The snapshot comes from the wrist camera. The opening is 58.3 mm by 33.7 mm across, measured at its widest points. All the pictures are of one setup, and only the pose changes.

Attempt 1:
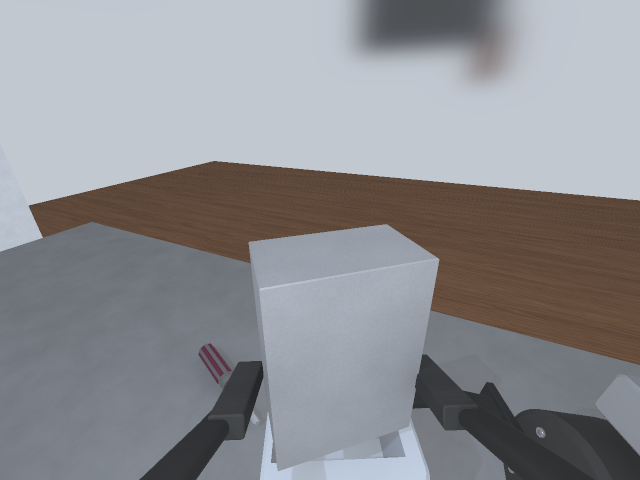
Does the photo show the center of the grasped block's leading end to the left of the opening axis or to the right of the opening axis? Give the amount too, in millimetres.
Left, 1 mm

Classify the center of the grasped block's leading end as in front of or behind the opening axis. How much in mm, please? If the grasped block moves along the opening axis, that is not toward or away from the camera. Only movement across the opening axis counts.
In front, 3 mm

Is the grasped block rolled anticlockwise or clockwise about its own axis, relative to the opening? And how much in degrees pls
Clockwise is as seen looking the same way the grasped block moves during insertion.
Anticlockwise, 15°

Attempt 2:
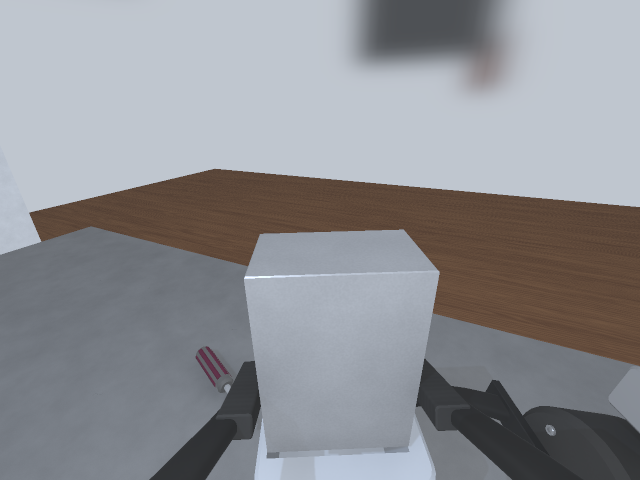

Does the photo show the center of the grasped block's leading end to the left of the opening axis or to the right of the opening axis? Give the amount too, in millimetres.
0 mm

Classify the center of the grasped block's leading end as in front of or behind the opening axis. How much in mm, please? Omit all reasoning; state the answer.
0 mm

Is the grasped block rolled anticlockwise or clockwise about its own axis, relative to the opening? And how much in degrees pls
0°

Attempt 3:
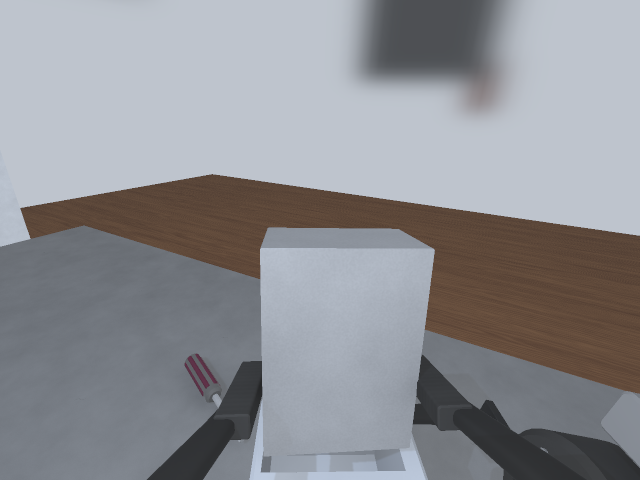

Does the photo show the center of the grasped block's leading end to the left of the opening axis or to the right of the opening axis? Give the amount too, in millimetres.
0 mm

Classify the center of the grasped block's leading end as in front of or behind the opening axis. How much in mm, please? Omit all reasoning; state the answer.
0 mm

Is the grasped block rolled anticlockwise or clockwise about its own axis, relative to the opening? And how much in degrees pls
Anticlockwise, 3°

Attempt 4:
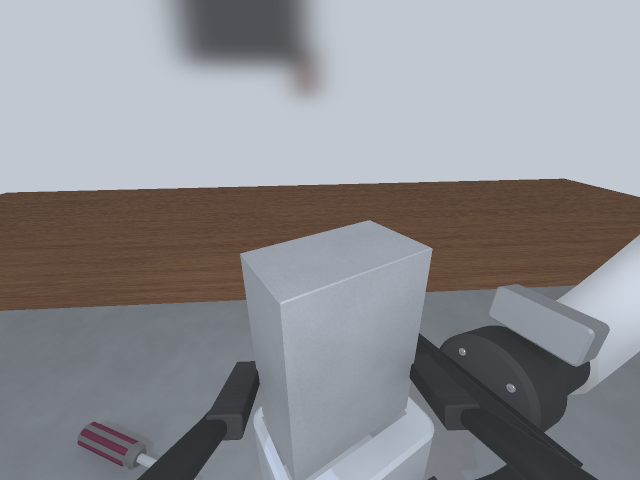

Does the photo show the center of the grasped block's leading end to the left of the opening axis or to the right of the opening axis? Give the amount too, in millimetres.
0 mm

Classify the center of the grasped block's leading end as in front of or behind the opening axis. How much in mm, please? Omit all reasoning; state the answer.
0 mm

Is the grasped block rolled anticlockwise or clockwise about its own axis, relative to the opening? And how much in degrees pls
0°

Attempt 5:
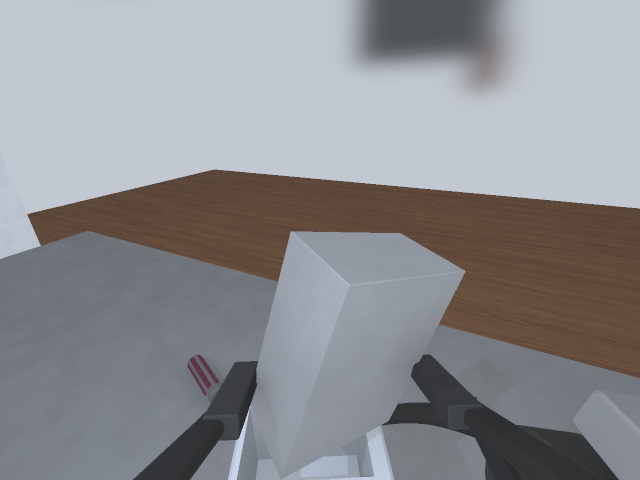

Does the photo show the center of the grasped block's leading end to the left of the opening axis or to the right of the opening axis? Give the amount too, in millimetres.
Right, 8 mm

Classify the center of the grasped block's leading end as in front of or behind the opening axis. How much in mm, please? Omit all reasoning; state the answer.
0 mm

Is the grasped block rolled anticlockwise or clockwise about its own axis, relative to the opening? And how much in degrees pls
Anticlockwise, 30°

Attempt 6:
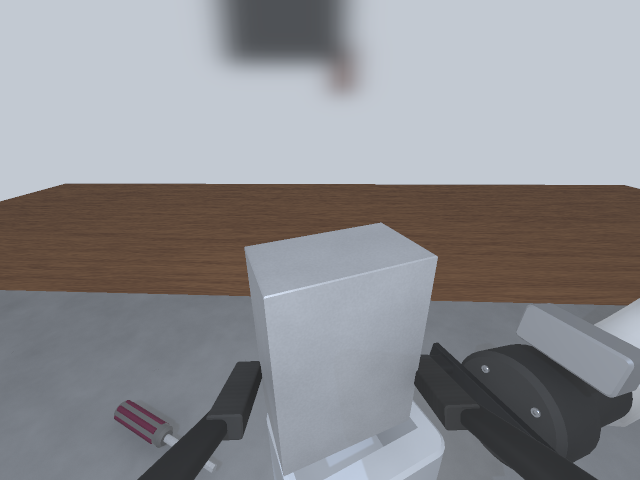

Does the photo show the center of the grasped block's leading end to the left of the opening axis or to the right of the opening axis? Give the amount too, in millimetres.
Left, 5 mm

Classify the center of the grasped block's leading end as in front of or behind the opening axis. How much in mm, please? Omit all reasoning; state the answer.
In front, 1 mm

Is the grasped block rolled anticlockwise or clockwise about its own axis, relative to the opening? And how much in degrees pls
Clockwise, 3°

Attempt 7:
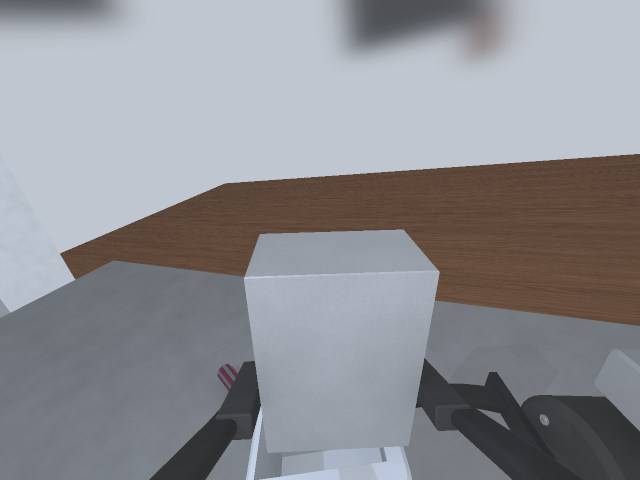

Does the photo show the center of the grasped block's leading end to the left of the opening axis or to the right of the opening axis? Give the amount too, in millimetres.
Right, 10 mm

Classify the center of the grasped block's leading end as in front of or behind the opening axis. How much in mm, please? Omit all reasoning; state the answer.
In front, 4 mm

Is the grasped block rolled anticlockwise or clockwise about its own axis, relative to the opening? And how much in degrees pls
0°

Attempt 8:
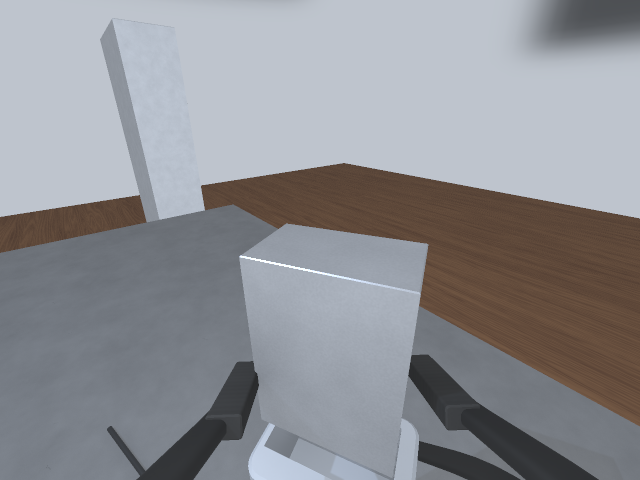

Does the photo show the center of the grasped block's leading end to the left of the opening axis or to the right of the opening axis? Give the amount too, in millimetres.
0 mm

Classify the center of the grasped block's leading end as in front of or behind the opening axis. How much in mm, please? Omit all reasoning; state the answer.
0 mm

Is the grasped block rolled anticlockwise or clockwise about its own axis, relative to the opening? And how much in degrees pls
0°
